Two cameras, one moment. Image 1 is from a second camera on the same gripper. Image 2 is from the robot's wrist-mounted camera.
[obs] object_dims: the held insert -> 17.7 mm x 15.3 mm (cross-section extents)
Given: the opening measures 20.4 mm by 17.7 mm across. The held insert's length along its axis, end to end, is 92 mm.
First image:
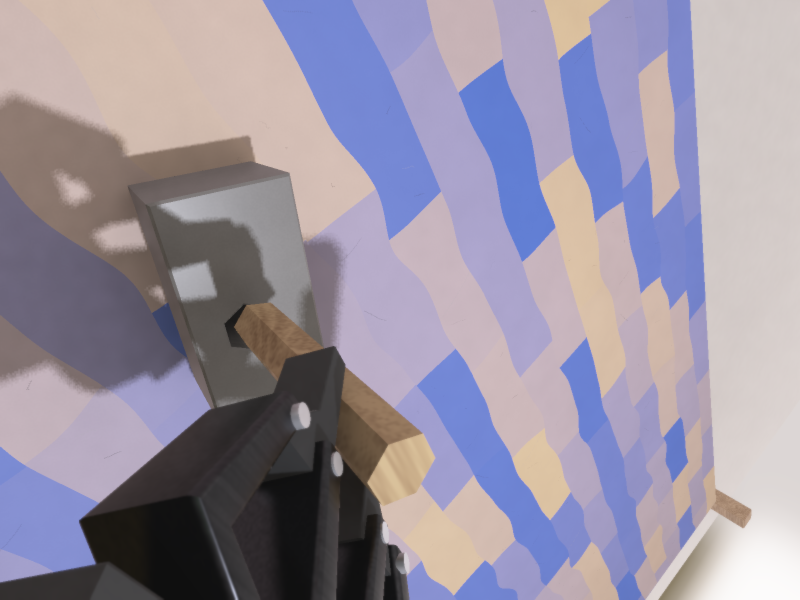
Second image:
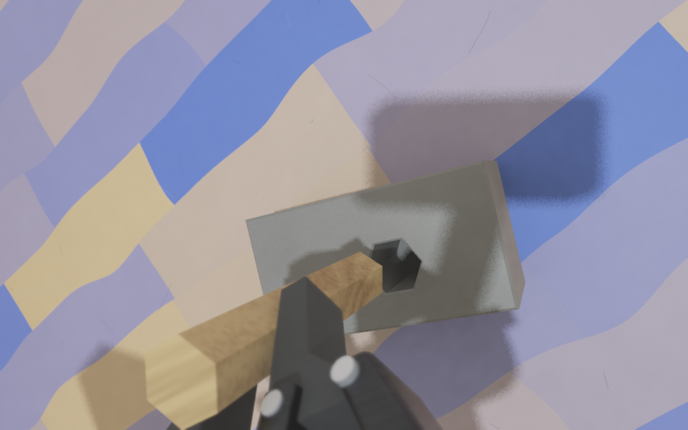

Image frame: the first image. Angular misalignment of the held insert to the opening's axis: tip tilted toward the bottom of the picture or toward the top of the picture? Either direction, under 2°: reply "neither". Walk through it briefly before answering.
Tip at (258, 323)
50 mm back along its center line: (317, 383)
If it were straight, that would be at (319, 386)
The difference has a component of 3.4 px toward the top of the picture
At about 3.04 px/mm, that's 3.4 / 3.04 = 1.1 mm
Its tail end leans asin(1.1 / 50) = 1° that way, so its tip points toward the bottom of the picture
Final answer: neither

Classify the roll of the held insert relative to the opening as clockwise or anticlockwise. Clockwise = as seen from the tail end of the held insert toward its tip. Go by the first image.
Anticlockwise

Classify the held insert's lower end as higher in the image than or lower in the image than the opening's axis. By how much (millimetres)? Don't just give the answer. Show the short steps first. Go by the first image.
Tip at (258, 323), opening at (250, 327)
Gap along the axis ≈ 14.1 mm
Pushed straight in, it lands at (246, 310)
Its miss has a component of 17.8 px toward the top of the picture
Scale that way ≈ 2.36 px/mm
Offset = 17.8 / 2.36 = 7.5 mm
Final answer: 7.5 mm higher
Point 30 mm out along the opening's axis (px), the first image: (279, 359)
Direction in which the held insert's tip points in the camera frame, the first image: [-0.56, -0.30, 0.77]
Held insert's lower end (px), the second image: (360, 277)
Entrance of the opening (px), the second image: (393, 266)
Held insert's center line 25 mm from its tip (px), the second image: (330, 295)
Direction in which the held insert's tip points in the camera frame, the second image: [0.37, -0.10, 0.92]
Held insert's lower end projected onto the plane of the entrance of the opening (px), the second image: (373, 270)

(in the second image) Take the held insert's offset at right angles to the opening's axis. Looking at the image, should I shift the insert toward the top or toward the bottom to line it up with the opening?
Shift it toward the top of the image.

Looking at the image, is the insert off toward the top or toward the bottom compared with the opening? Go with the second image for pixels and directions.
It's off toward the bottom of the image.
